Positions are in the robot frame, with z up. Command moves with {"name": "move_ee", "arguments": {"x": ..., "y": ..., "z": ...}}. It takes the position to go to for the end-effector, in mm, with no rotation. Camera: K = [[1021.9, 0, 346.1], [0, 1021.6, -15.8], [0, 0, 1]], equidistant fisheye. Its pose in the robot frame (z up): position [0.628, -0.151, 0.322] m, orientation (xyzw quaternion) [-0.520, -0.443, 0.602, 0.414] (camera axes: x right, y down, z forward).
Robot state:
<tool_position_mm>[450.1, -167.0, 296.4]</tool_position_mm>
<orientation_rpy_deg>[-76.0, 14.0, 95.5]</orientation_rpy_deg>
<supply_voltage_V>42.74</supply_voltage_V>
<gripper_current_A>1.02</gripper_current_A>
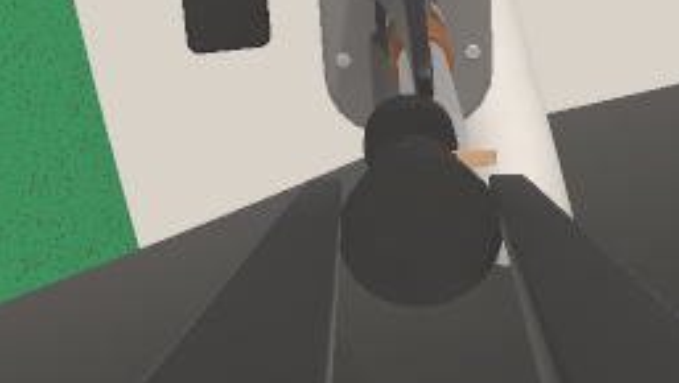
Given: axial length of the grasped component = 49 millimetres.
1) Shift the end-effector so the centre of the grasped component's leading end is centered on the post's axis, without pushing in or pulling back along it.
{"name": "move_ee", "arguments": {"x": 449.6, "y": -161.6, "z": 295.0}}
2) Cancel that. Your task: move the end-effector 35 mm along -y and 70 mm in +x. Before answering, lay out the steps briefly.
Now at [450.1, -167.0, 296.4]
Move by [70.0, -35.0, 0.0]
x: 450.1 + 70.0 = 520.1
y: -167.0 - 35.0 = -202.0
z: 296.4 + 0.0 = 296.4
=> {"name": "move_ee", "arguments": {"x": 520.1, "y": -202.0, "z": 296.4}}
